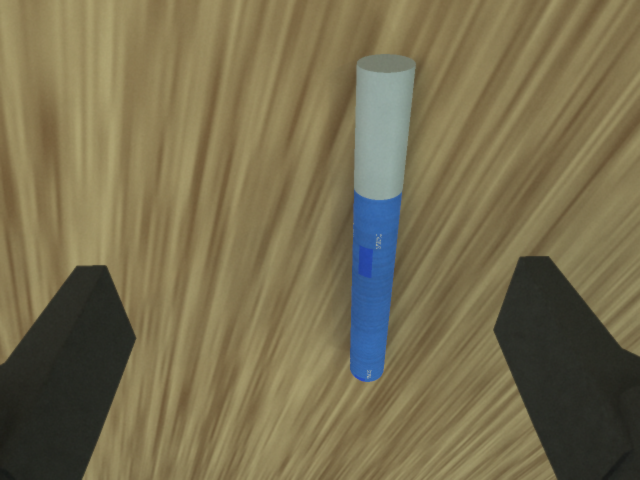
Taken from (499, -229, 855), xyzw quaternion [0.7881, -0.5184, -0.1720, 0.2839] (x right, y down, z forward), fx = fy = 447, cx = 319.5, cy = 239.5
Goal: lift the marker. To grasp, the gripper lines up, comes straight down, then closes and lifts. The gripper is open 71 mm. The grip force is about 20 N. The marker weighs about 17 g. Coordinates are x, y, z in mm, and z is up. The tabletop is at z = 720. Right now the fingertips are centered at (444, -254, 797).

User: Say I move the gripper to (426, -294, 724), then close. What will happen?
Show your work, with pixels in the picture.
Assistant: Open fingertips: (294, 213) and (491, 209)
Their height above the table: 4 mm
Way in: clear.
The fingers overlap it by 12 mm from their tips.
Width at the pads: 16 mm
Once gripped, the pads press on it head-on.
Weight: about 17 g
Center of mass: (373, 254), 16 mm horizontally from the middle of where it's gripped
The pads can hold that.
Answer: It's held firmly, and lifts cleanly.

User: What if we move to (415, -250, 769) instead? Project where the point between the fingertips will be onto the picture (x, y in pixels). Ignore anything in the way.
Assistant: (258, 288)

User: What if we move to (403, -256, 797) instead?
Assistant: (255, 412)

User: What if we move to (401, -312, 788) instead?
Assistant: (437, 424)

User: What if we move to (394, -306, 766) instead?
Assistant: (396, 368)

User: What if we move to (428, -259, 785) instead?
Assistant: (307, 312)

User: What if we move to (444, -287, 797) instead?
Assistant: (460, 342)

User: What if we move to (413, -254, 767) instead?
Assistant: (268, 293)
